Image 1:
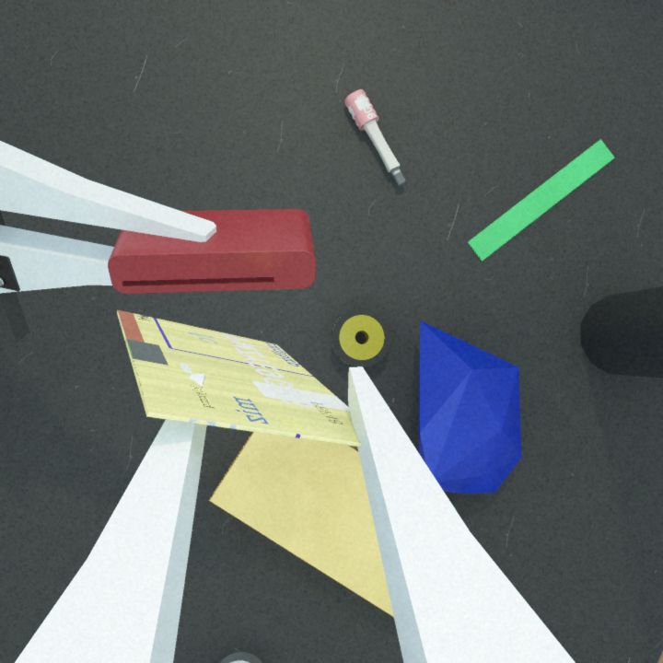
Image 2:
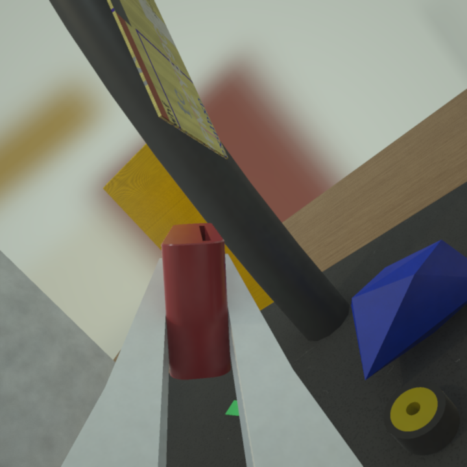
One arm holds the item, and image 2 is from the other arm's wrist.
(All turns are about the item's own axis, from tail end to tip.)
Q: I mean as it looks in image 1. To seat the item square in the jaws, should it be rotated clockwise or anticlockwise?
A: anticlockwise
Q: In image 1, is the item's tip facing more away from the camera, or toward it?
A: away
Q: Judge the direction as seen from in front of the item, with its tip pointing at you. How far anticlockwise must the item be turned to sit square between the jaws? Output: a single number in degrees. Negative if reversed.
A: -19
